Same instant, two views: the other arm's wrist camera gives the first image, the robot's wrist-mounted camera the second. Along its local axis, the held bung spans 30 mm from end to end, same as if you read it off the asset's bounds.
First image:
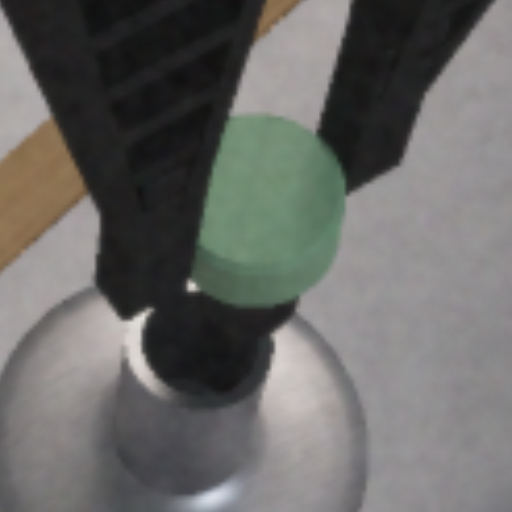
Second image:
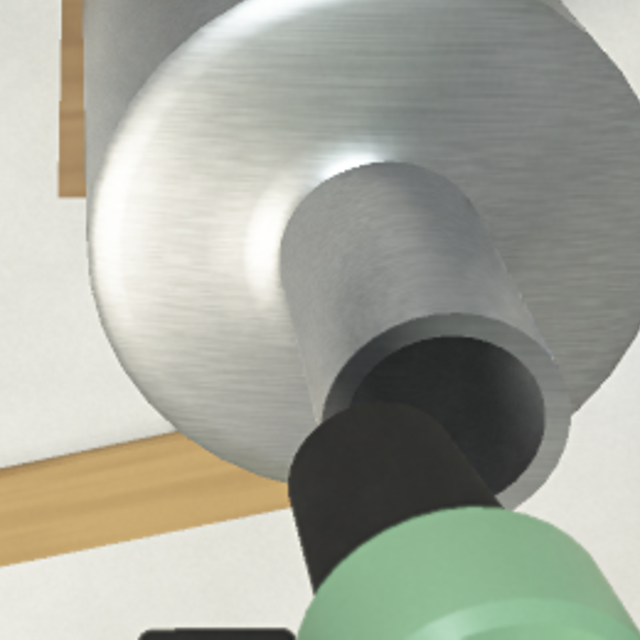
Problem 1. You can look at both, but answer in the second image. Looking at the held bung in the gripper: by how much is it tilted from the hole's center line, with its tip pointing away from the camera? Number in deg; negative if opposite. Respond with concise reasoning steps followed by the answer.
If it were straight, the held bung would be seen about 34° from end-on
It's seen about 36° from end-on
Its tail end leans 36 - 34 = 2° further from the camera, so its tip points nearer to the camera
So: -2

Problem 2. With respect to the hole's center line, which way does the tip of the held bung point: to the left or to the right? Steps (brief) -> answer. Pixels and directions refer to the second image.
Tip at (373, 478)
10 mm back along its center line: (410, 557)
If it were straight, that would be at (396, 557)
The difference has a component of 14.2 px to the right
At about 14.3 px/mm, that's 14.2 / 14.3 = 1.0 mm
Its tail end leans asin(1.0 / 10) = 6° that way, so its tip points to the left
So: left

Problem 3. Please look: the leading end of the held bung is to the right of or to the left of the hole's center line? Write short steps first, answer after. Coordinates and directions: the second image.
Tip at (373, 478), hole at (445, 424)
Gap along the axis ≈ 7.5 mm
Pushed straight in, it lands at (357, 425)
Its miss has a component of 83.5 px to the left
Scale that way ≈ 12.65 px/mm
Offset = 83.5 / 12.65 = 6.6 mm
So: left

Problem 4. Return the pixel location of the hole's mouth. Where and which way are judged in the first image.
(199, 342)

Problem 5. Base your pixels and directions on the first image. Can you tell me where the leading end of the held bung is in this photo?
(248, 291)

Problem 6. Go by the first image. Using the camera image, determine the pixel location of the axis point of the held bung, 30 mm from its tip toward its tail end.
(255, 190)

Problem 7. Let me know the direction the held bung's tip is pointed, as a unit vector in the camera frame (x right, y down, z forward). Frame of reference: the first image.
[0.04, 0.43, 0.90]

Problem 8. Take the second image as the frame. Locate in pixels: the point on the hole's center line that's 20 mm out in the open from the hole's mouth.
(503, 578)

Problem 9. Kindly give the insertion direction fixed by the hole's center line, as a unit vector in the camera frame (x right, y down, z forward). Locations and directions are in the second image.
[0.00, -0.33, 0.94]

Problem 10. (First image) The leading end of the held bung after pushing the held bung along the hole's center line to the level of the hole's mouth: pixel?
(242, 317)

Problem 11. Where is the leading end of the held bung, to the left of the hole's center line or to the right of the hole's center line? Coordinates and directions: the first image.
right
